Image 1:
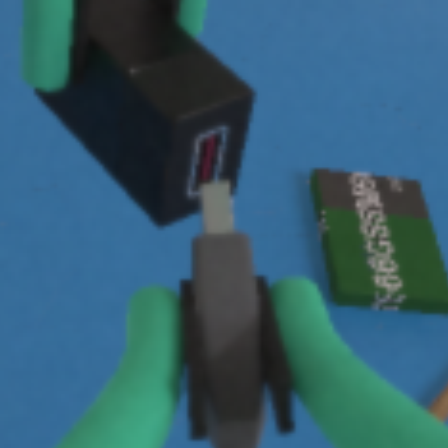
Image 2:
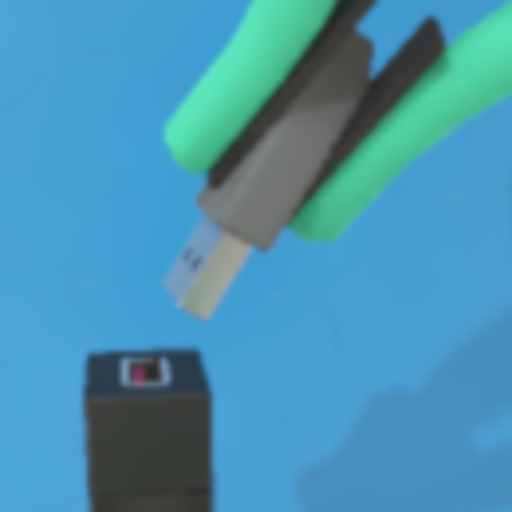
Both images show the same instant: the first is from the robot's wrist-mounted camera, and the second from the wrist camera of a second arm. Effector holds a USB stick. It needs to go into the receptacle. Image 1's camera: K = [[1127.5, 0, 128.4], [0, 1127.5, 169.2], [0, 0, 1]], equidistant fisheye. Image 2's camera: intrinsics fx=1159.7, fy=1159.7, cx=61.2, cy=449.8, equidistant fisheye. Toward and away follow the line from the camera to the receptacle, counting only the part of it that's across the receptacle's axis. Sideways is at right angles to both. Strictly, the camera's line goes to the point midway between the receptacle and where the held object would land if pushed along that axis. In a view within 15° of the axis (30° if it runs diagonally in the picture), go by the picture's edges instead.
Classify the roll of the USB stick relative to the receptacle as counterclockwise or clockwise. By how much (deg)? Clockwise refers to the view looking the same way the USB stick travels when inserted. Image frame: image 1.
counterclockwise, 9 degrees
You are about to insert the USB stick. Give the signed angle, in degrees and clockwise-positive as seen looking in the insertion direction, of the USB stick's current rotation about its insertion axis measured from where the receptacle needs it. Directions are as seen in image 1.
-9°
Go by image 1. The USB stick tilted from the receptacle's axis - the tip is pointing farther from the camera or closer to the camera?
farther
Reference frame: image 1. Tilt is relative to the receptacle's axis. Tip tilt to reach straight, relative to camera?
21° toward the camera.
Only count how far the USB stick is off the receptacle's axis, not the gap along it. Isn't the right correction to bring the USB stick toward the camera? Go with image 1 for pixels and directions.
No
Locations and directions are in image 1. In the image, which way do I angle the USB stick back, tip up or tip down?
Tip down
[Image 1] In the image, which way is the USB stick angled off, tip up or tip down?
Tip up
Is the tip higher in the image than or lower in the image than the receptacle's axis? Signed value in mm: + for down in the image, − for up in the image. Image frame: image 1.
4
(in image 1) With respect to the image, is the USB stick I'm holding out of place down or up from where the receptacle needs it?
down
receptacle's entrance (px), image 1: (207, 162)
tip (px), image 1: (215, 208)
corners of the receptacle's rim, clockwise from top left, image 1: (200, 138), (223, 129), (213, 184), (190, 193)
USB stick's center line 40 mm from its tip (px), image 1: (235, 418)
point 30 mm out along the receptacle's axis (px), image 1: (324, 278)
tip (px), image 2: (183, 302)
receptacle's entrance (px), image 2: (145, 371)
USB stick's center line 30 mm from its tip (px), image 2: (298, 114)
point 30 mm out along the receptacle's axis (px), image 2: (136, 154)
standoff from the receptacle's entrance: 10 mm
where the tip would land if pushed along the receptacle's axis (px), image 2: (185, 369)
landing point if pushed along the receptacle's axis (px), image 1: (179, 173)
